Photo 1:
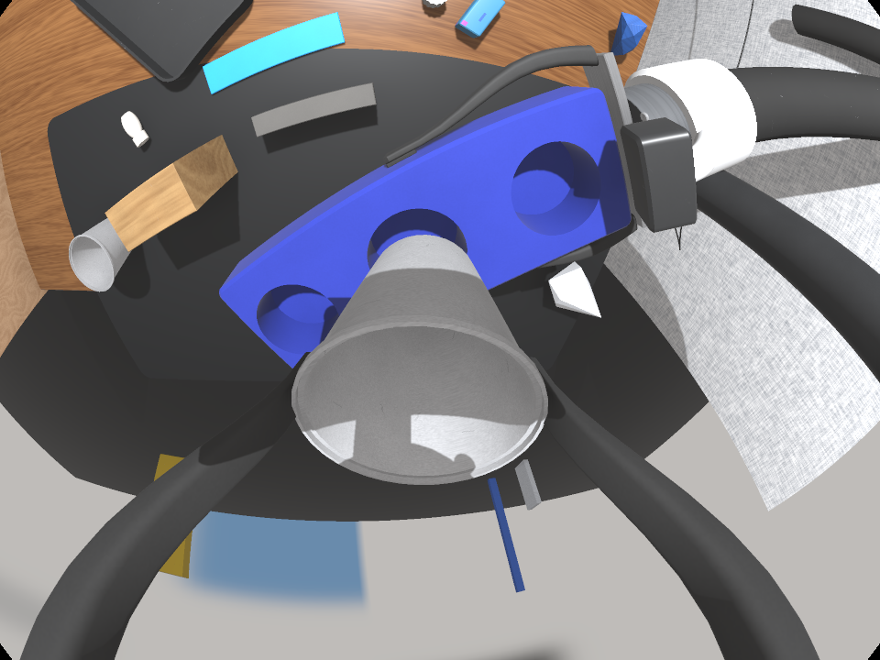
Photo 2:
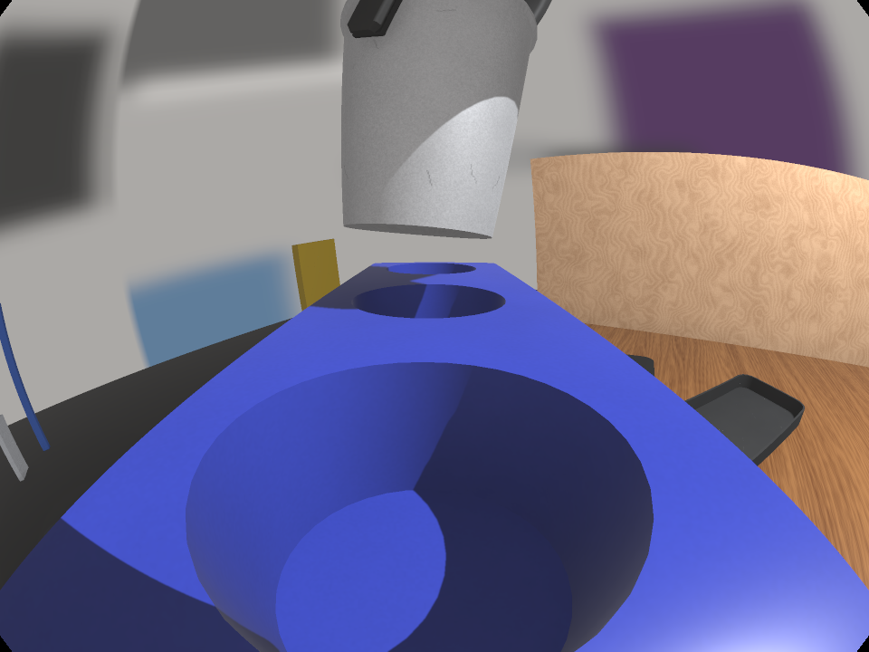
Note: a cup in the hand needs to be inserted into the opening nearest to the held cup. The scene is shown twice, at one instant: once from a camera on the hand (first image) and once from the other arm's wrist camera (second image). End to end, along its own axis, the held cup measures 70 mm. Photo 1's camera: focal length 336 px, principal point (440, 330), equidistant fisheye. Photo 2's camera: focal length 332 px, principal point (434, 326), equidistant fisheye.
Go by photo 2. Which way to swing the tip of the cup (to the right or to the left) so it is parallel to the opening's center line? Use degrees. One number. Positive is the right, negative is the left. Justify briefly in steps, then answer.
Tip at (417, 231)
50 mm back along its center line: (433, 76)
If it were straight, that would be at (418, 70)
The difference has a component of 15.0 px to the right
At about 3.36 px/mm, that's 15.0 / 3.36 = 4.5 mm
Its back end leans asin(4.5 / 50) = 5° that way, so its tip points to the left
Answer: 5
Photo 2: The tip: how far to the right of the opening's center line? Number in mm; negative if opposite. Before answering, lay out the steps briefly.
Tip at (417, 231), opening at (428, 297)
Gap along the axis ≈ 19.3 mm
Pushed straight in, it lands at (418, 297)
Its miss has a component of 10.3 px to the left
Scale that way ≈ 3.4 px/mm
Offset = 10.3 / 3.4 = 3.0 mm
Answer: -3.0
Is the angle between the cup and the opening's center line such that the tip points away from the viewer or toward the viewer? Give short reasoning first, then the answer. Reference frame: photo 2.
Tip at (417, 231)
50 mm back along its center line: (433, 76)
If it were straight, that would be at (418, 70)
The difference has a component of 5.1 px away from the viewer
At about 1.36 px/mm, that's 5.1 / 1.36 = 3.7 mm
Its back end leans asin(3.7 / 50) = 4° that way, so its tip points toward the viewer
Answer: Toward
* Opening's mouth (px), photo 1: (417, 256)
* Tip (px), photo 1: (424, 283)
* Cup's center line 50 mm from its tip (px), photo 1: (420, 371)
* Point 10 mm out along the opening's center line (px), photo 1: (419, 266)
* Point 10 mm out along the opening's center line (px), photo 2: (428, 263)
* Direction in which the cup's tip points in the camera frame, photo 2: [-0.09, 0.97, 0.22]
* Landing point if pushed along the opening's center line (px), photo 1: (420, 261)
